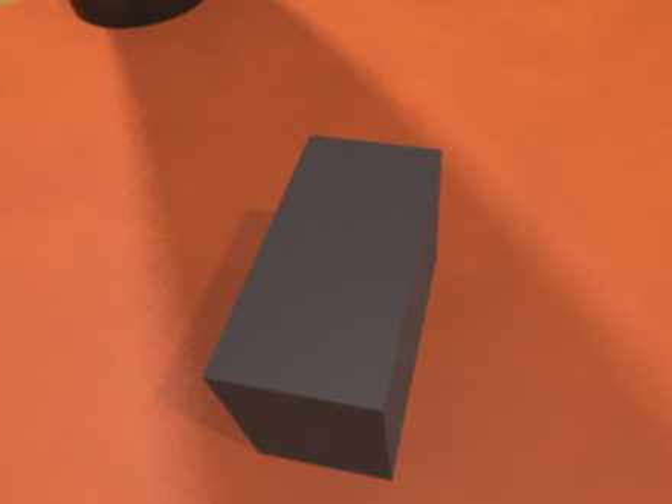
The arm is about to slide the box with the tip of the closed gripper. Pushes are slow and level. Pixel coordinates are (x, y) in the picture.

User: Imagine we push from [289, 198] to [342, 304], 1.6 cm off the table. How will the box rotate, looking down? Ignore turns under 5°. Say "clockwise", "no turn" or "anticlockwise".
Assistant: clockwise
